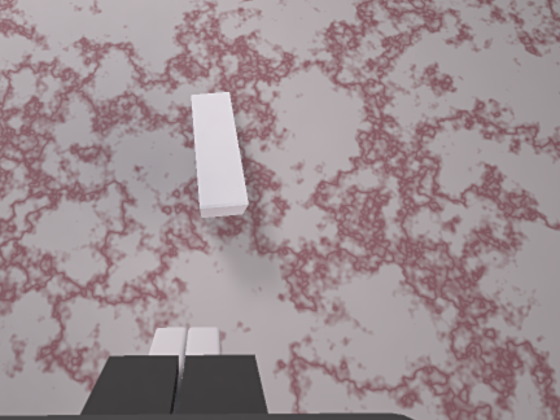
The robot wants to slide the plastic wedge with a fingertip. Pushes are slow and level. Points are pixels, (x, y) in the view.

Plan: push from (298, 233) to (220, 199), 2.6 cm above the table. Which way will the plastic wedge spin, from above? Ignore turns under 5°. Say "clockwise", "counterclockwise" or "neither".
clockwise
